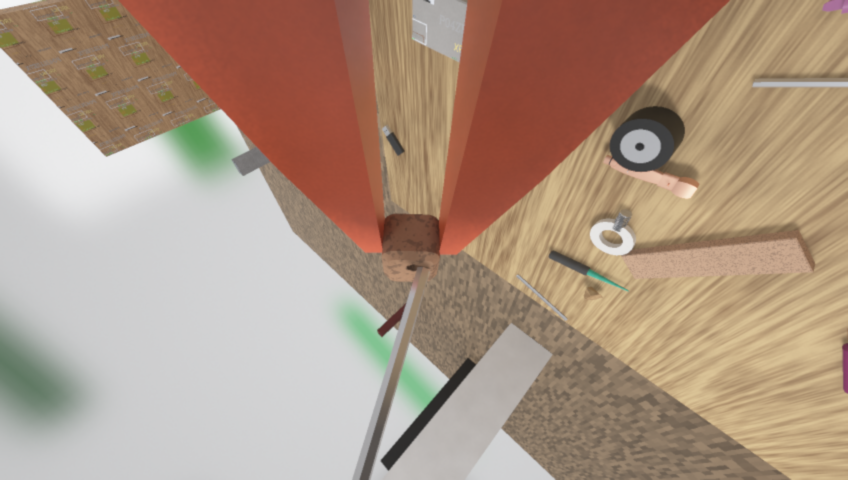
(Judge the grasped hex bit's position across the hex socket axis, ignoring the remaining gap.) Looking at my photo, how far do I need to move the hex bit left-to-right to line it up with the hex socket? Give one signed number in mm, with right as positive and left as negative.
-3 mm
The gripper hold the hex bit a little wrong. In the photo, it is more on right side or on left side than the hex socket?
Right side
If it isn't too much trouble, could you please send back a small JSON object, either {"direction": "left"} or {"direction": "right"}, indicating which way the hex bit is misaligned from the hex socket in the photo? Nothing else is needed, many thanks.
{"direction": "right"}
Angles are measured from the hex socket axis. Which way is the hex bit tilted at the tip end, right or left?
Right
